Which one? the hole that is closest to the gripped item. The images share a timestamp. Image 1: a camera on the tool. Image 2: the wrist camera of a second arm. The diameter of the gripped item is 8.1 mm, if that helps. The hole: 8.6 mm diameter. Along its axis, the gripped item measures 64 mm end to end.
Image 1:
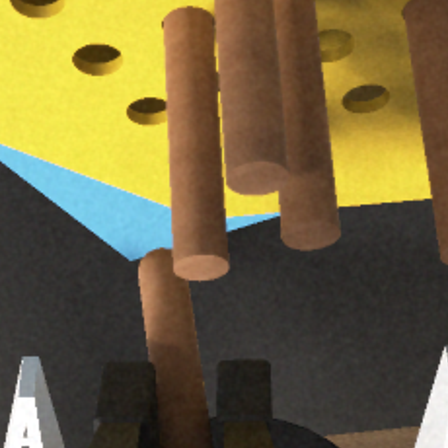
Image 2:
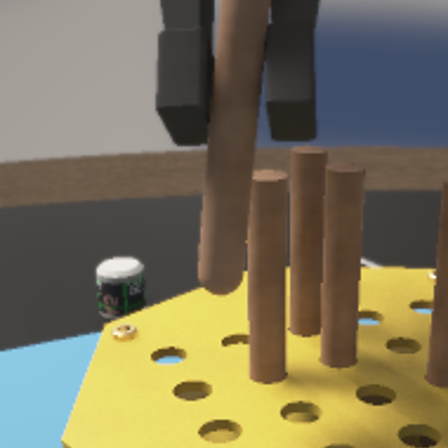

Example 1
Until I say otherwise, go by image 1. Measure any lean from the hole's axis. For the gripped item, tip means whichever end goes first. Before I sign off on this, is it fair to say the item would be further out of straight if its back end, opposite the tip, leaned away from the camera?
No
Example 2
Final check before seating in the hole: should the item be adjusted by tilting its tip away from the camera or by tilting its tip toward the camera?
It should be adjusted by tilting its tip 5° toward the camera.
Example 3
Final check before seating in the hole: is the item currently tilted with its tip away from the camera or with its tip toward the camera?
It is tilted with its tip 5° away from the camera.
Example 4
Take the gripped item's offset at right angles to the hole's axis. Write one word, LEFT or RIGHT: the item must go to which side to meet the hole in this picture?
LEFT
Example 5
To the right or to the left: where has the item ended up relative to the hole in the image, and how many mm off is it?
To the right, 0.8 mm
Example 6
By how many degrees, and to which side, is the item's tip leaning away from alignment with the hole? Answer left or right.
5 degrees, left
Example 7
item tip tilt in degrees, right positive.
-5
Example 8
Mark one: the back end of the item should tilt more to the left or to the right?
left
